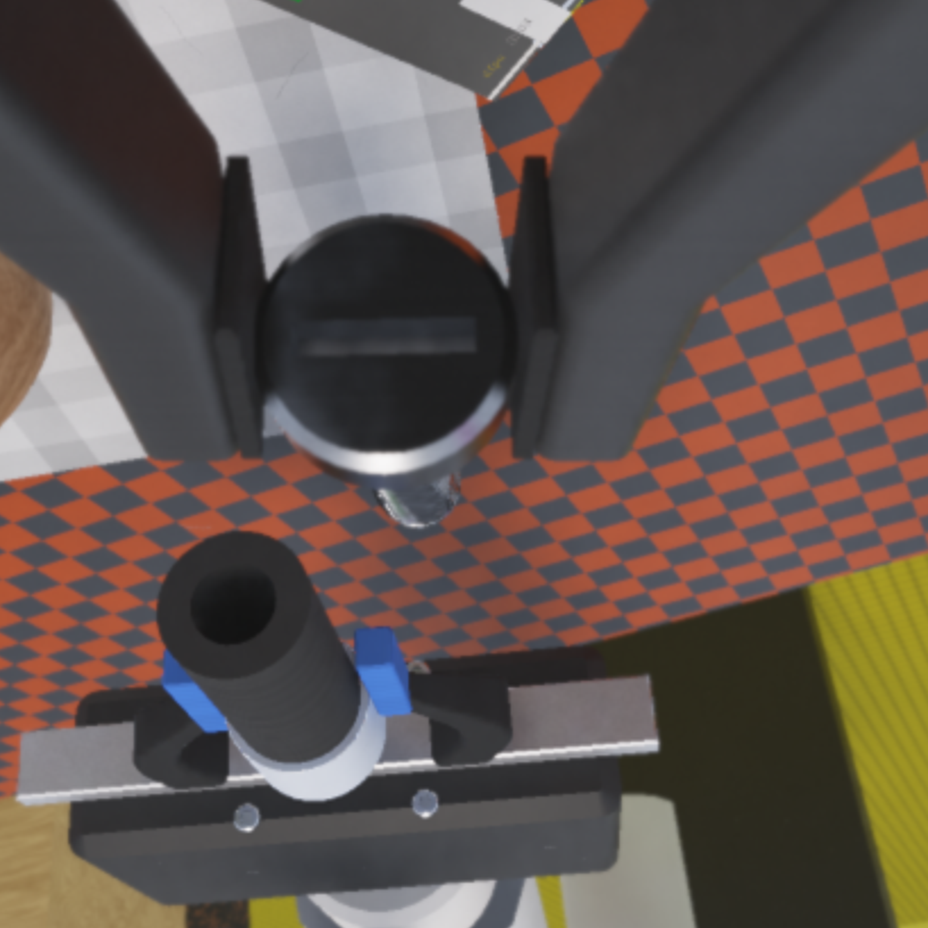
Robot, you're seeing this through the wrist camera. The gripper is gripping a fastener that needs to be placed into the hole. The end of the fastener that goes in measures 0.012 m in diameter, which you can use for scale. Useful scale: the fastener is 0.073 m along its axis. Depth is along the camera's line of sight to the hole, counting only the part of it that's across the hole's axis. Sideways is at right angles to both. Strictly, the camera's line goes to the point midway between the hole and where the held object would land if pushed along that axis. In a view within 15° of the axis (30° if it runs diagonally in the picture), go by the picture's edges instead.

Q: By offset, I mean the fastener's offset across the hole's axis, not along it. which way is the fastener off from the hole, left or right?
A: right
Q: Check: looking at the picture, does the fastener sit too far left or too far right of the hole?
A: Too far right
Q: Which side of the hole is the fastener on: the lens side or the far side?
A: the far side
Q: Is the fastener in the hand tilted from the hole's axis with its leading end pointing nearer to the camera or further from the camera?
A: further
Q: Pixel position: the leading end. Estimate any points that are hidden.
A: (417, 485)
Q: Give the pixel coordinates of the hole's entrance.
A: (233, 603)
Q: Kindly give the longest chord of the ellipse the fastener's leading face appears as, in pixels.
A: 84 px
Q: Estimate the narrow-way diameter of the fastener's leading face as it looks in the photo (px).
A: 82 px
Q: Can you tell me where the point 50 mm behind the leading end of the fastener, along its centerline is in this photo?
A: (397, 399)
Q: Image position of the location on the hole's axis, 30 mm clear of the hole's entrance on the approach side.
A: (173, 513)
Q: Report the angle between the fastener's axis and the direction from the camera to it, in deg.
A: 10 degrees
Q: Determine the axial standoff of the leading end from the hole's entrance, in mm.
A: 7 mm
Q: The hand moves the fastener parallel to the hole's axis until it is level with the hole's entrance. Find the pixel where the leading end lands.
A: (424, 508)
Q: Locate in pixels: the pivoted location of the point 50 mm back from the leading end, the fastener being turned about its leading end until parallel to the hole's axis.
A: (361, 276)
